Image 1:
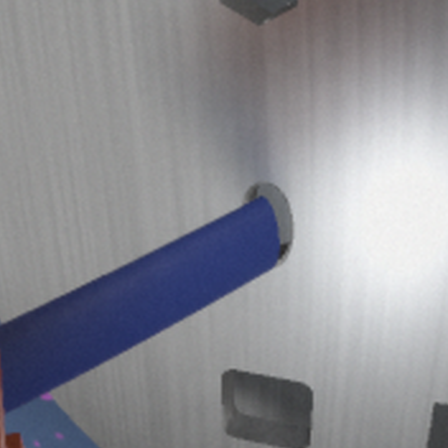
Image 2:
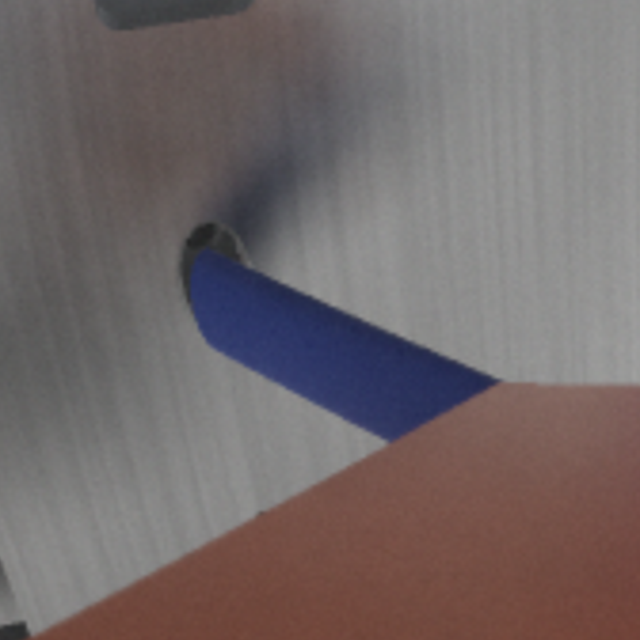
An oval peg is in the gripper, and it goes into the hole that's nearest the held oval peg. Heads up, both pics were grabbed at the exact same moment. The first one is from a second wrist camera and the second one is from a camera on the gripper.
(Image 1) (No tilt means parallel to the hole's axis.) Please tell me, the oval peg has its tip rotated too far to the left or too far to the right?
Too far to the right.
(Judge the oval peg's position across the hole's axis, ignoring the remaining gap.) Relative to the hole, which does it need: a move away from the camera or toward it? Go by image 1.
away
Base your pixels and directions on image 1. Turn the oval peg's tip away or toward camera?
away
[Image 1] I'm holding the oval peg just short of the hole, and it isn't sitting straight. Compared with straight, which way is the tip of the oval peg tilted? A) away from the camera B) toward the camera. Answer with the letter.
B
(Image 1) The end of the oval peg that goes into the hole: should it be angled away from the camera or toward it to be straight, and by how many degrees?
Away from the camera, 14.5°
